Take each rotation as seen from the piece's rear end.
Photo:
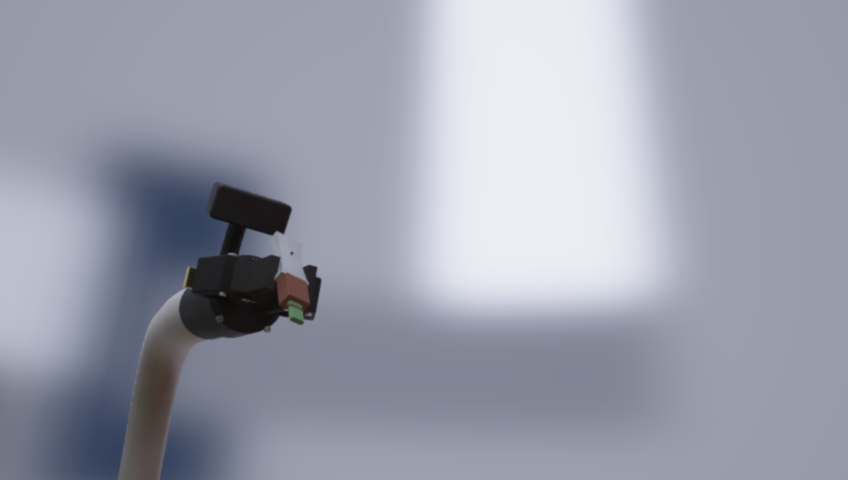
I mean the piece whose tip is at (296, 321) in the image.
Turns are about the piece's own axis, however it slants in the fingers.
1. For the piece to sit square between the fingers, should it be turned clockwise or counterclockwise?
Clockwise
